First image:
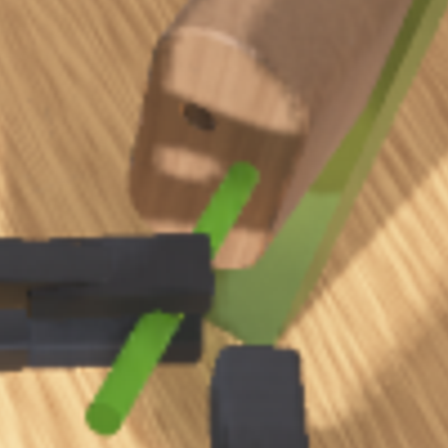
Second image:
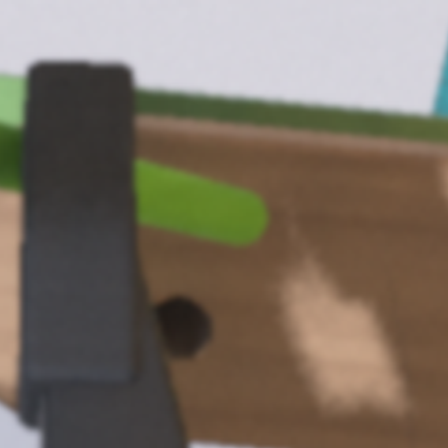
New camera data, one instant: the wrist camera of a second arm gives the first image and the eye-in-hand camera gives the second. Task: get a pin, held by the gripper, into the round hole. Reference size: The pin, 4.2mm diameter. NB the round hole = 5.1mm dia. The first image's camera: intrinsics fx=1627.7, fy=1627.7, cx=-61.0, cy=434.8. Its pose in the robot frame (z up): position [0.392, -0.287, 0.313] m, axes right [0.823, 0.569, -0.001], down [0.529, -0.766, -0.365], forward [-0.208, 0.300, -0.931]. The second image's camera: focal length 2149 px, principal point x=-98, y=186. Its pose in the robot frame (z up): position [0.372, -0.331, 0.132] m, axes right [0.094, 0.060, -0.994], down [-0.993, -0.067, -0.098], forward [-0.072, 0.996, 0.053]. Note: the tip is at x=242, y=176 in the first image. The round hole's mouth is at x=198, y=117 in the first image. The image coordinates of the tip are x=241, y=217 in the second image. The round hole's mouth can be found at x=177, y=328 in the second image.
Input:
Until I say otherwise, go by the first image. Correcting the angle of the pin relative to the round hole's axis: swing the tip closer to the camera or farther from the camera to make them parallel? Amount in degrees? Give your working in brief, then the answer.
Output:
If it were straight, the pin would be seen about 59° from end-on
It's seen about 26° from end-on
Its tail end leans 59 - 26 = 33° closer to the camera, so its tip points farther from the camera
Answer: 33° closer
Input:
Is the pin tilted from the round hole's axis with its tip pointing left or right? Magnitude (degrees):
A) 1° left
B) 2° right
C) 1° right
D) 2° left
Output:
D
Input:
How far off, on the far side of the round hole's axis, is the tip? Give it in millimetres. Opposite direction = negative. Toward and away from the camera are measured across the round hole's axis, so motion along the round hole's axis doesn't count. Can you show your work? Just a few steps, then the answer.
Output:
Tip at x=242, y=176, round hole at x=198, y=117
Gap along the axis ≈ 2.3 mm
Pushed straight in, it lands at x=251, y=164
Its miss has a component of 7.8 px farther from the camera
Scale that way ≈ 3.87 px/mm
Offset = 7.8 / 3.87 = 2.0 mm
Answer: 2.0
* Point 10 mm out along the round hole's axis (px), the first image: x=160, y=169
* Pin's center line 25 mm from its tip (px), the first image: x=198, y=252
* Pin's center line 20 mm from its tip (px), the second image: x=112, y=184
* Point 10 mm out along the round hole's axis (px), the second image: x=187, y=346
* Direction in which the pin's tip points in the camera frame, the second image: [0.57, 0.13, 0.81]
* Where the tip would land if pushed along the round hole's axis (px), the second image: x=238, y=215
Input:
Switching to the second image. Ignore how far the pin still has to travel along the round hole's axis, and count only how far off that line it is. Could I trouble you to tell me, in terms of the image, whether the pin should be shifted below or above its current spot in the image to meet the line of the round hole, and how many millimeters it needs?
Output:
Below, 8.8 mm
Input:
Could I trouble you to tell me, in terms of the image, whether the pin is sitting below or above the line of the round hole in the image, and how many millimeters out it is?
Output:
Above, 8.8 mm
